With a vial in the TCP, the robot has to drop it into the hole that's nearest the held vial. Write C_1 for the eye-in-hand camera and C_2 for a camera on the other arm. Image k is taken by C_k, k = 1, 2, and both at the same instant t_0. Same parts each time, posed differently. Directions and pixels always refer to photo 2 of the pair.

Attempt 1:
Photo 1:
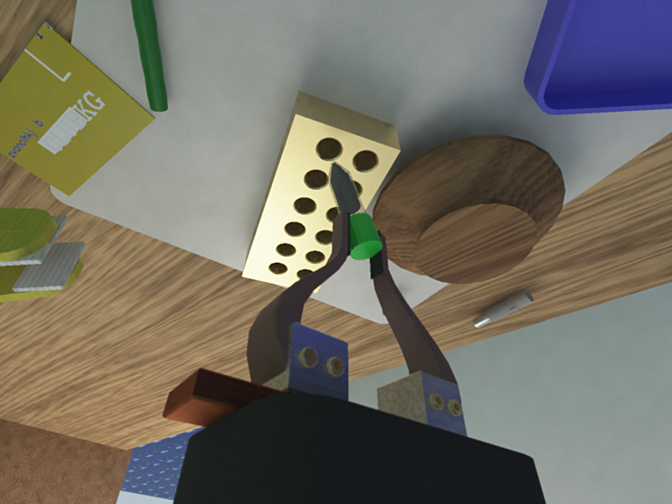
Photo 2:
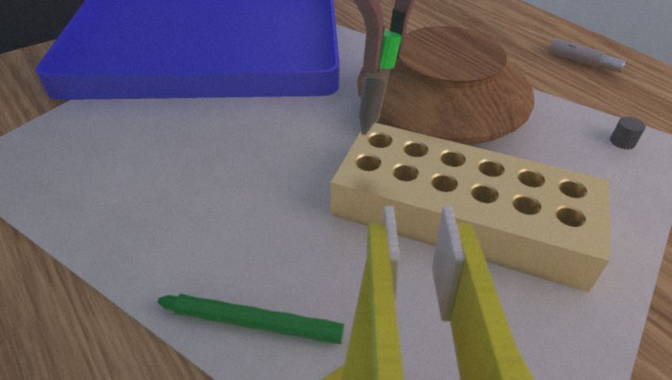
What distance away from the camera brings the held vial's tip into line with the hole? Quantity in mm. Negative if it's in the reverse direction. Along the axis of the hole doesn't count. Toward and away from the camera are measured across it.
-1.8
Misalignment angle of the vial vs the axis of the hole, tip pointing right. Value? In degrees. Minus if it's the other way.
-8
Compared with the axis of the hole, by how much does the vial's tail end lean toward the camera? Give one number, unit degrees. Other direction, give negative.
-16
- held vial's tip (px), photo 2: x=363, y=135
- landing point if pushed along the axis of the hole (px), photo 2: x=362, y=159
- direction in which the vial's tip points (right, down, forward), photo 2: [-0.18, 0.86, 0.48]

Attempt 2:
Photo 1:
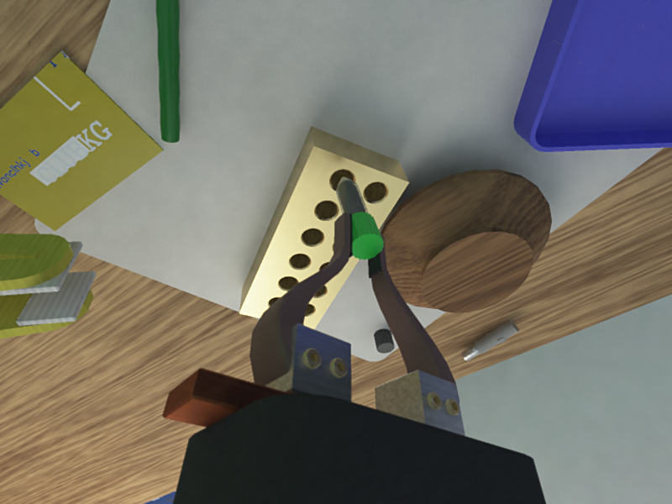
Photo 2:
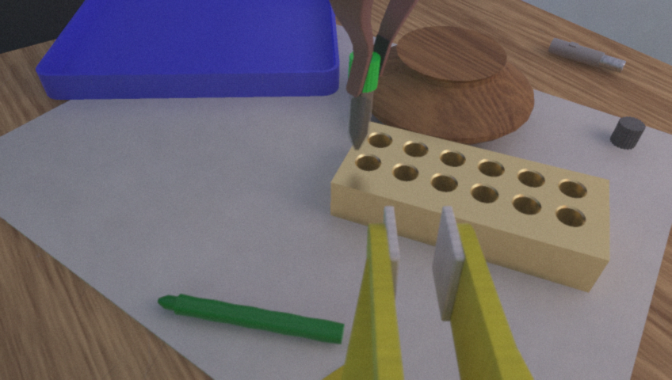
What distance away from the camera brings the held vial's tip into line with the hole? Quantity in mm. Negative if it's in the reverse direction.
1.4
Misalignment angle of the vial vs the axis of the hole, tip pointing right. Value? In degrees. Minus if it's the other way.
-1
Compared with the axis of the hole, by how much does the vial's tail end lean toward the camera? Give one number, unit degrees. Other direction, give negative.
-4
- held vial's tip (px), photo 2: x=356, y=149
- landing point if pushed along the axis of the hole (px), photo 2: x=356, y=163
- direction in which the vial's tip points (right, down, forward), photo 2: [-0.04, 0.76, 0.65]

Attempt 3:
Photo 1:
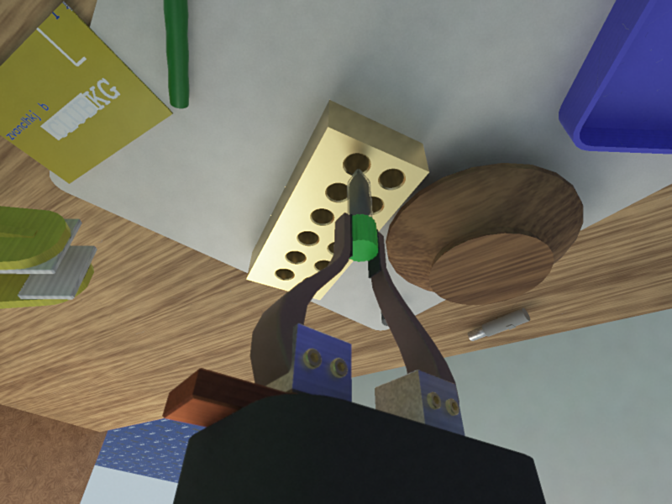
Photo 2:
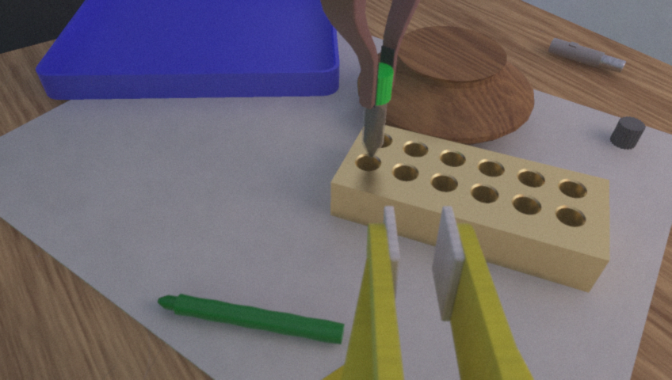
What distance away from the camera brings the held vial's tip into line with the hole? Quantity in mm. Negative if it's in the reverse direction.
-1.0
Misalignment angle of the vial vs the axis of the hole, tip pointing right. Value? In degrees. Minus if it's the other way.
0
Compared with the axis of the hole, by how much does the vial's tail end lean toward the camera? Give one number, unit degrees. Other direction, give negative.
0
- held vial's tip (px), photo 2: x=371, y=156
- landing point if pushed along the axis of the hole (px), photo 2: x=370, y=161
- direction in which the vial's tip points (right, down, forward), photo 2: [-0.01, 0.71, 0.70]
